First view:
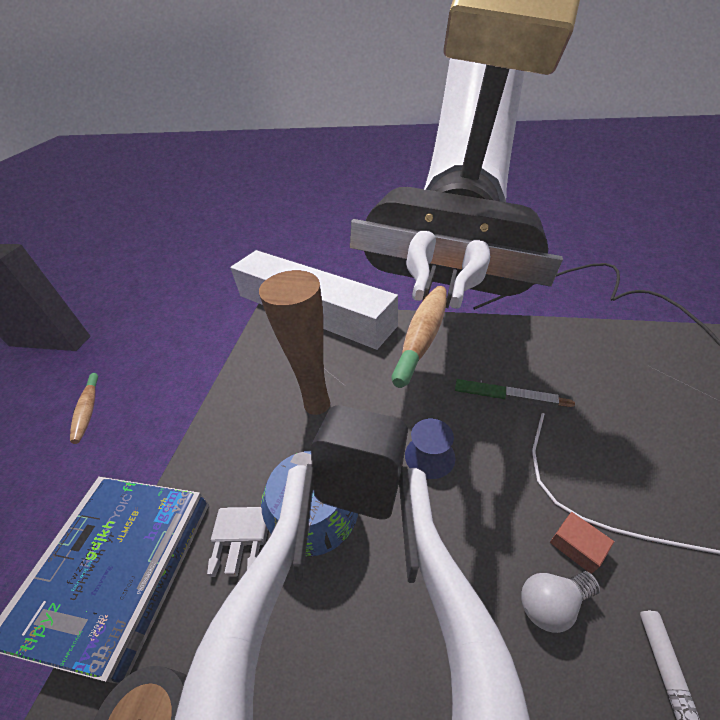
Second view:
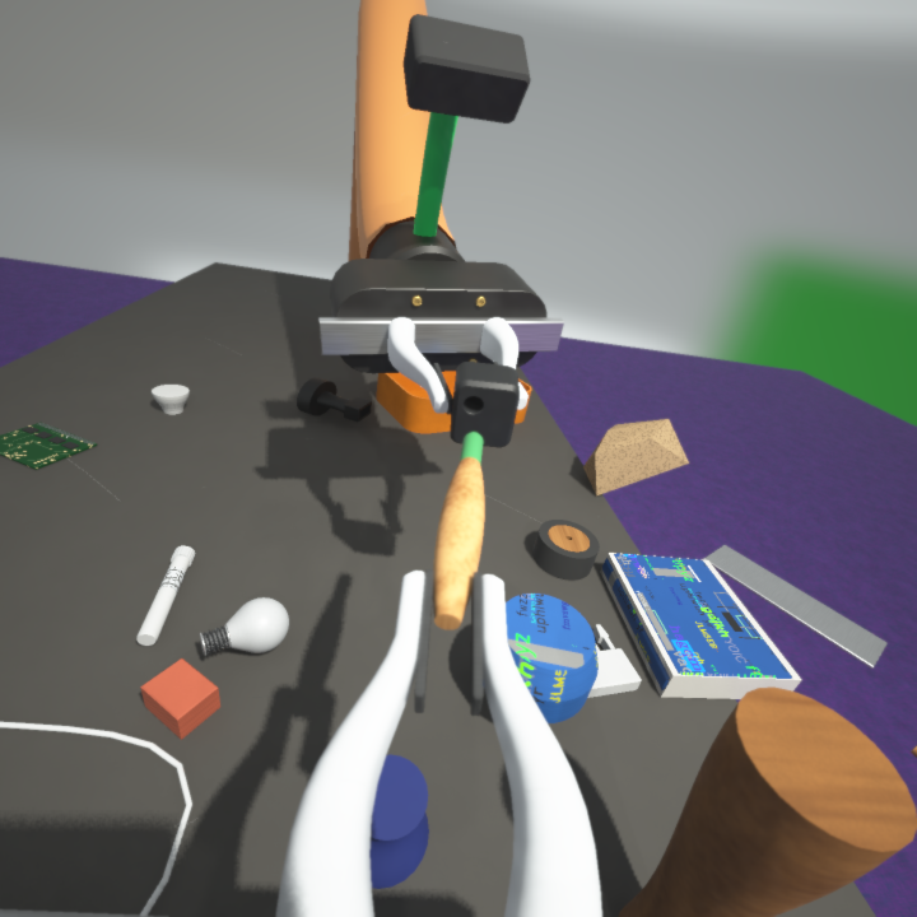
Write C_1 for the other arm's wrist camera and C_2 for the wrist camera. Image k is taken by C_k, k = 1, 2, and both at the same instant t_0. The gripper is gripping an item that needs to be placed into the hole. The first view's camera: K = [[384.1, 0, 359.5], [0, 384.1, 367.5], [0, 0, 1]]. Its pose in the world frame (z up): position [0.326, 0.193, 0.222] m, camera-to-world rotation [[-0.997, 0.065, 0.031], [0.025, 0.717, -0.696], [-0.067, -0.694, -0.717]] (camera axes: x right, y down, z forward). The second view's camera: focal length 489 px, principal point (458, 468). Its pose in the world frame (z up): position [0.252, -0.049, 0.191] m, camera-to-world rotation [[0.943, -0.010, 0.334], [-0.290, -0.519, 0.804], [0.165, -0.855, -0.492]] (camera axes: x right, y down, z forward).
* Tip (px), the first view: (398, 383)
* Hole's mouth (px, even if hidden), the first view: (382, 434)
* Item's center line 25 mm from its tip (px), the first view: (415, 346)
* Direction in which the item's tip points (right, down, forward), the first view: [-0.35, 0.58, -0.73]
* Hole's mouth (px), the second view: (473, 405)
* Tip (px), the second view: (473, 437)
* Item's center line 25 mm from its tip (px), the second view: (467, 480)
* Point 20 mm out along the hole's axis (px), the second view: (473, 434)
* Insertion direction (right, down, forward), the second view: [0.02, -0.64, 0.77]
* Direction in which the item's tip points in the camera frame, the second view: [0.10, -0.60, 0.79]
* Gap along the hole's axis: 25 mm
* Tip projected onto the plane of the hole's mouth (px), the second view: (473, 400)
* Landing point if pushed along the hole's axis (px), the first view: (383, 429)
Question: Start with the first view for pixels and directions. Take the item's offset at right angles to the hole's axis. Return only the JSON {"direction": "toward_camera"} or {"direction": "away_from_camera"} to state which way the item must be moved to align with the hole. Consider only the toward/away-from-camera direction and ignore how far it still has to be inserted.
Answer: {"direction": "away_from_camera"}
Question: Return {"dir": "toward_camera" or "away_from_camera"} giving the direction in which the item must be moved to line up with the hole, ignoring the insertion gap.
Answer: {"dir": "away_from_camera"}
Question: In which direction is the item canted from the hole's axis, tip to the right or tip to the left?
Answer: Left
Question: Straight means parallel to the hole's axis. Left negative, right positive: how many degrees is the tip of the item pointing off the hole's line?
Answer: -4°
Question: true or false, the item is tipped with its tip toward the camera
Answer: false
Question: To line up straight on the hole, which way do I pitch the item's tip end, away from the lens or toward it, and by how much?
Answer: Toward the lens, 2°
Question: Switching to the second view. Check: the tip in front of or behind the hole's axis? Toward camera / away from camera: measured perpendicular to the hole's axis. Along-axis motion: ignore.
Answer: In front
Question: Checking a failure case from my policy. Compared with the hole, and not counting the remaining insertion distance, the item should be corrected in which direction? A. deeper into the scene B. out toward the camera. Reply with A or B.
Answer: A
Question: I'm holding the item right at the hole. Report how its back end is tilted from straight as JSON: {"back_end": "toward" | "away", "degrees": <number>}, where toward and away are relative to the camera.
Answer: {"back_end": "toward", "degrees": 2}
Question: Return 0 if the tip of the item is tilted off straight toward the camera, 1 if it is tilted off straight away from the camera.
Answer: 1
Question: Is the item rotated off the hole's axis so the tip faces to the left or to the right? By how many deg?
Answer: 5° right
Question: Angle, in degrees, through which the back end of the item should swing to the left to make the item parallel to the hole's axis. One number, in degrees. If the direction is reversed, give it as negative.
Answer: -5
